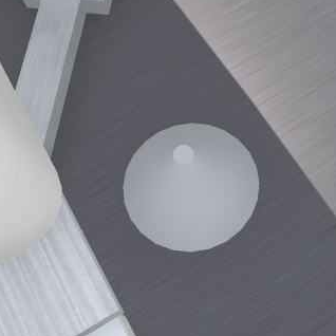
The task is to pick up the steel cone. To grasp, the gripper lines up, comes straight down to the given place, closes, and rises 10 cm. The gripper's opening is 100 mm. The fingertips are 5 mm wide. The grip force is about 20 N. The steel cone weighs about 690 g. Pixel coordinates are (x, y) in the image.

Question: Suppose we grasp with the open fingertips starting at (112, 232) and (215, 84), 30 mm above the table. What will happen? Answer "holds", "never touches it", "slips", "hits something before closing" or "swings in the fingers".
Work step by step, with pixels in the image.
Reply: Way in: clear.
The fingers overlap it by 10 mm from their tips.
They meet a corner or a slope.
That's too steep for friction to hold.
Answer: slips
